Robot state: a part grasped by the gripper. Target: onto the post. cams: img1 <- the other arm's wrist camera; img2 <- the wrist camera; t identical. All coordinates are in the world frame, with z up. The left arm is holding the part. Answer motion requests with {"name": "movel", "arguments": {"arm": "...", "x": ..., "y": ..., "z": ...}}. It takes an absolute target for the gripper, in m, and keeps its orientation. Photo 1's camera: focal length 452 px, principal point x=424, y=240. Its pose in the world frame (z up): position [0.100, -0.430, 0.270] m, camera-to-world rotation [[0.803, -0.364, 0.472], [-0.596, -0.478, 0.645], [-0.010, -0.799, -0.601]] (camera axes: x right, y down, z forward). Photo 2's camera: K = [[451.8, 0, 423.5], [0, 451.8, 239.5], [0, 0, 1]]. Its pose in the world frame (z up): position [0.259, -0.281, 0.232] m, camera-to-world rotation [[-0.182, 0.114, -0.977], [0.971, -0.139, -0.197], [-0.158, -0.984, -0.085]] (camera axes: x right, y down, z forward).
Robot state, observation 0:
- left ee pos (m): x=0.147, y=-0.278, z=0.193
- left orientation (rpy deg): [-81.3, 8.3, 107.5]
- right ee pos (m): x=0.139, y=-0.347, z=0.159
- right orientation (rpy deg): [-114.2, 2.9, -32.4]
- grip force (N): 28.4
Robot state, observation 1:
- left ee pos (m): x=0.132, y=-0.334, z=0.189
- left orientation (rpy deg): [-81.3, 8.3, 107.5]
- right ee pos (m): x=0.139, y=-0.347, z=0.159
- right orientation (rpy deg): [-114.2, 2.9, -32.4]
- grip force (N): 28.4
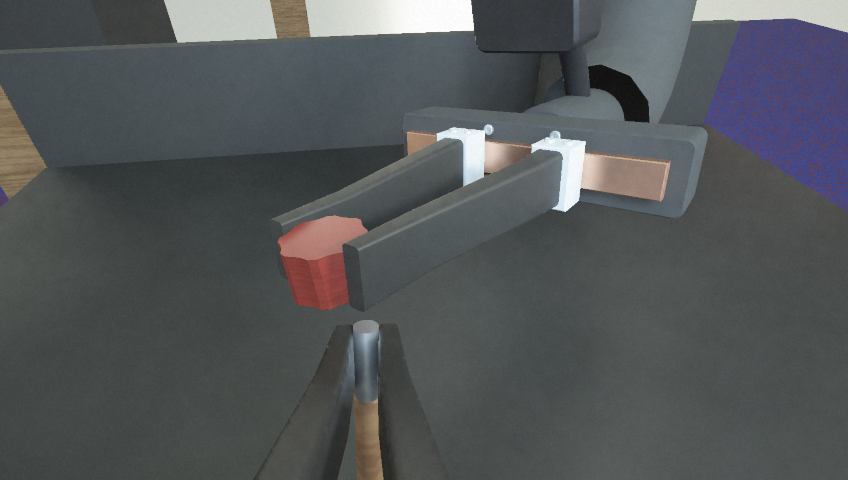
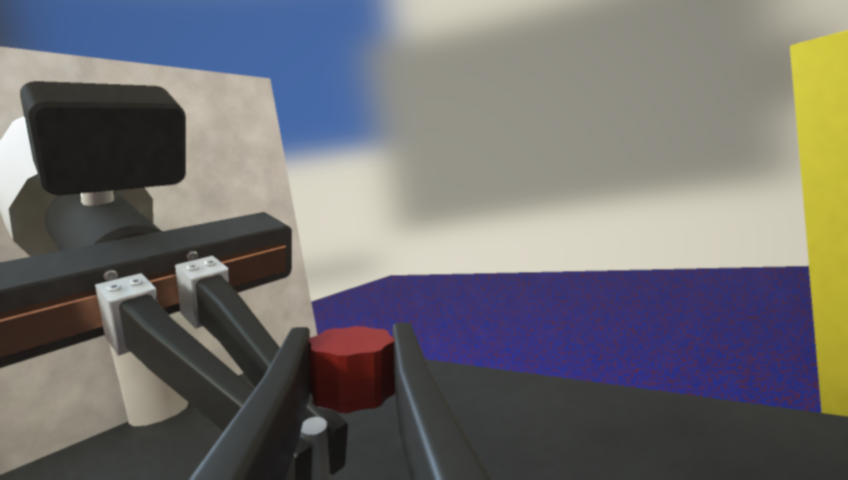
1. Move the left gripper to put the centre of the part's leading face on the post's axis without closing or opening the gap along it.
{"name": "movel", "arguments": {"arm": "left", "x": 0.136, "y": -0.345, "z": 0.191}}

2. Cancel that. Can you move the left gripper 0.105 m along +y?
{"name": "movel", "arguments": {"arm": "left", "x": 0.132, "y": -0.229, "z": 0.189}}
